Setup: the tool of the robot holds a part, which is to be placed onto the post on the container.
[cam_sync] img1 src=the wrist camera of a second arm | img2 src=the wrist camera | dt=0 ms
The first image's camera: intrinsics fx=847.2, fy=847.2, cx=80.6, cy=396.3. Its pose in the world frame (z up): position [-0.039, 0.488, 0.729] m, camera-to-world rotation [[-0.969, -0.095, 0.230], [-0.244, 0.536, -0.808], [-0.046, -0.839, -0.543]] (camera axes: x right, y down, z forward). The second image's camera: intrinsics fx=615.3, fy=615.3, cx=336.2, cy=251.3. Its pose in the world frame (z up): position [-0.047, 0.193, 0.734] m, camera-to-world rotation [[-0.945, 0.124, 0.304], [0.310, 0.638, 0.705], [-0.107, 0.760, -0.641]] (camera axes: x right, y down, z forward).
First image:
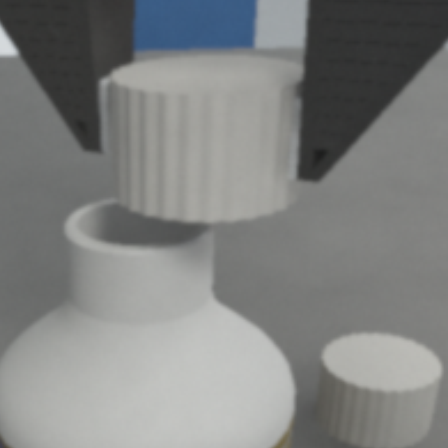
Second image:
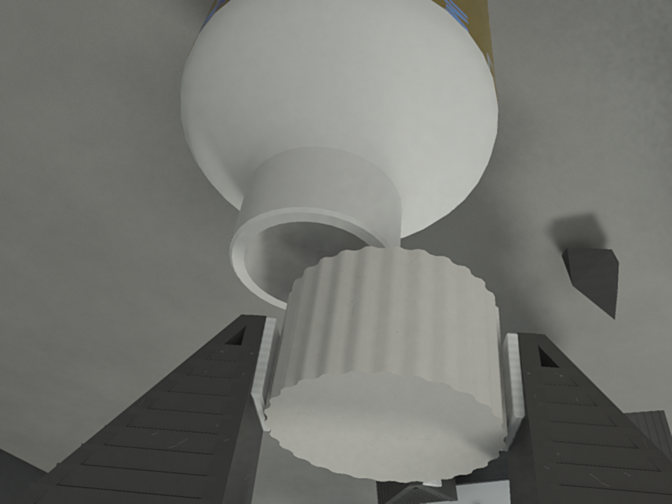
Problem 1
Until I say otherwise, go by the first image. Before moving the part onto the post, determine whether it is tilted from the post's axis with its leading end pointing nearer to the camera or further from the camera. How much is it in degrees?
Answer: Nearer, 1°

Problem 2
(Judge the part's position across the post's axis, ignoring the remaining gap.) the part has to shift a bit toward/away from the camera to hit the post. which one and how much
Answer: away, 8.0 mm

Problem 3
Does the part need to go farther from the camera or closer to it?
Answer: Farther from the camera, by 8.0 mm.
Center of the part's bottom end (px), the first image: (204, 190)
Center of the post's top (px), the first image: (138, 221)
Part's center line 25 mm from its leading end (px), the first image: (208, 78)
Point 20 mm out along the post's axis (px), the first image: (137, 141)
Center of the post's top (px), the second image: (313, 269)
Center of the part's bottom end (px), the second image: (391, 316)
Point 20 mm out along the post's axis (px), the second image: (299, 347)
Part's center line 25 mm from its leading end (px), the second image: (383, 428)
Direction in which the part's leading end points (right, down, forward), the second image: [0.11, -0.74, 0.66]
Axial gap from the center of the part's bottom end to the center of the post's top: 10.6 mm
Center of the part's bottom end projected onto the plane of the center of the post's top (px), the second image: (393, 275)
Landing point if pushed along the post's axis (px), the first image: (203, 233)
